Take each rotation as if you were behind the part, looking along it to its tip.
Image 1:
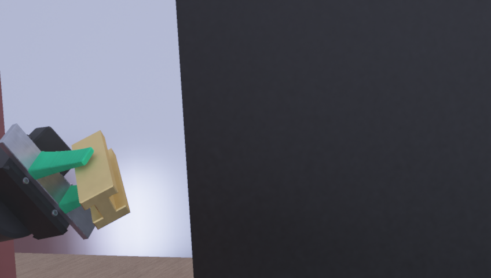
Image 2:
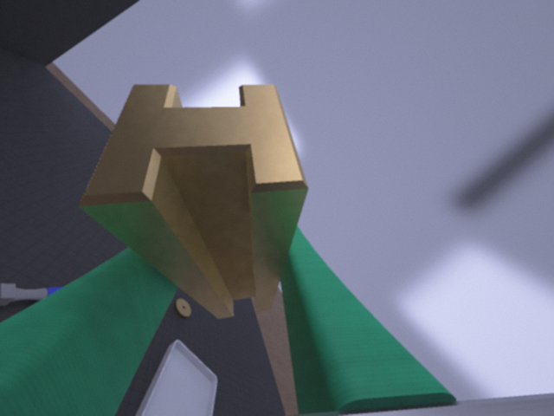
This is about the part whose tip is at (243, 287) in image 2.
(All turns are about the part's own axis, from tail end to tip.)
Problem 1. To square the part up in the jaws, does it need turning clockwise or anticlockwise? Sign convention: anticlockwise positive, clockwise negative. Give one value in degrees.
-6
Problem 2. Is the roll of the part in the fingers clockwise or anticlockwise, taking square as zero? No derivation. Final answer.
anticlockwise
